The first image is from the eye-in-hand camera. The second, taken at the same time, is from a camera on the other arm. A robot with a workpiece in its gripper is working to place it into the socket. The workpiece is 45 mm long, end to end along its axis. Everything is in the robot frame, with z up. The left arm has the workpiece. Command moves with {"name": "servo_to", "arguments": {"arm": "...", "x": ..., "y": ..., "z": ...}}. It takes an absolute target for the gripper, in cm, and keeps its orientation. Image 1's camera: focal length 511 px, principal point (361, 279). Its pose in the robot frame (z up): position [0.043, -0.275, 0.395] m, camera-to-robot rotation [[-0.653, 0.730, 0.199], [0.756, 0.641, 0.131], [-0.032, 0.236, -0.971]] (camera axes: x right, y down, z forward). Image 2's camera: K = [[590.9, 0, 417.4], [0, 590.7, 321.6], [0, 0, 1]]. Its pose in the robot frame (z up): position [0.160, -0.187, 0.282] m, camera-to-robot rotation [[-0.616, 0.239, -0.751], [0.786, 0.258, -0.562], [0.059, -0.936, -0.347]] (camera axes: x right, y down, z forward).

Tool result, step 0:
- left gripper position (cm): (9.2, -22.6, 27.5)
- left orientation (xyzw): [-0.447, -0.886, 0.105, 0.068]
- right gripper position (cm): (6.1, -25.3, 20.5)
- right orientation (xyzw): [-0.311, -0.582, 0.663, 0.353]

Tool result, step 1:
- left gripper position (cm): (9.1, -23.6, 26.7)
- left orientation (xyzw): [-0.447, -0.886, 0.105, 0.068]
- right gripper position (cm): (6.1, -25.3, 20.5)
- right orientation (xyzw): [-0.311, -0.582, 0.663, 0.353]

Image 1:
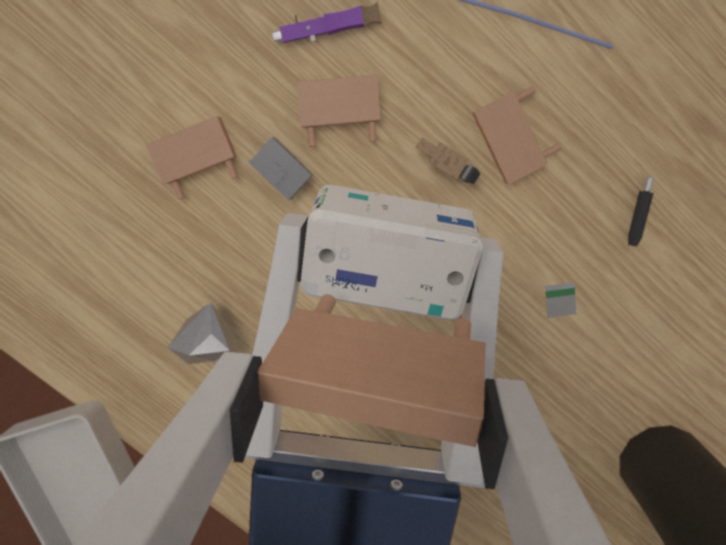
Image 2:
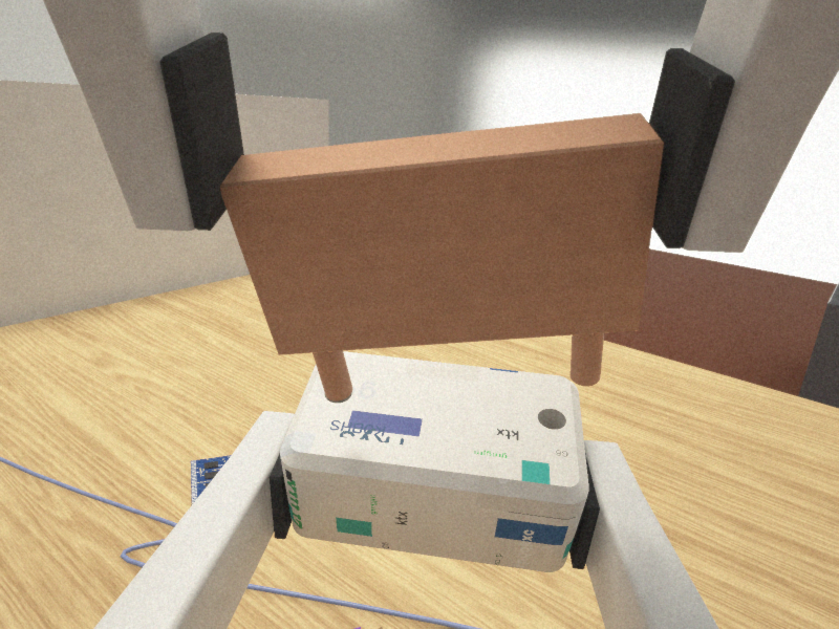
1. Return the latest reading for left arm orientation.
[-0.447, -0.886, 0.105, 0.068]
